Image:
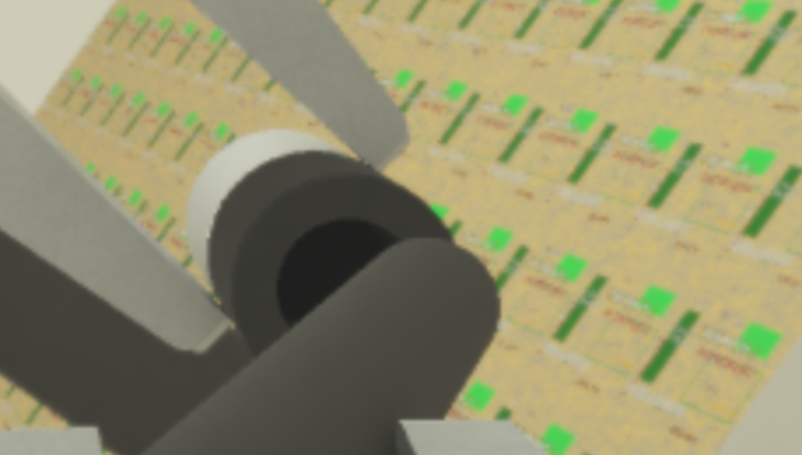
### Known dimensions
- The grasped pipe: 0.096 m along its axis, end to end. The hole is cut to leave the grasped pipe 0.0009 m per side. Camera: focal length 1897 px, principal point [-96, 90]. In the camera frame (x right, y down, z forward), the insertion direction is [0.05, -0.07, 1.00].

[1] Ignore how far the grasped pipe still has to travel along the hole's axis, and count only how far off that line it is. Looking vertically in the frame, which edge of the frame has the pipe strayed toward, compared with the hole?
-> The top edge
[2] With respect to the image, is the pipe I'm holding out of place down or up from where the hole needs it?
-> up
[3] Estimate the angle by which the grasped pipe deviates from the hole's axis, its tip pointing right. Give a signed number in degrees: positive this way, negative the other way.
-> +20
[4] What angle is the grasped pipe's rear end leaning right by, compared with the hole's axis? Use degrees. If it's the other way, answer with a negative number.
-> -20
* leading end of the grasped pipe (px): [429, 305]
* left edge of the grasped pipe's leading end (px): [359, 300]
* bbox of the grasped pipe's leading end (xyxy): [359, 237, 500, 373]
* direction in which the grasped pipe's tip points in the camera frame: [0.40, -0.06, 0.92]
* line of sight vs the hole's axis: 14°
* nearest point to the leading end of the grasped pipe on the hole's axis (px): [387, 326]
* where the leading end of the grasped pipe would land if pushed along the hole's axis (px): [385, 269]
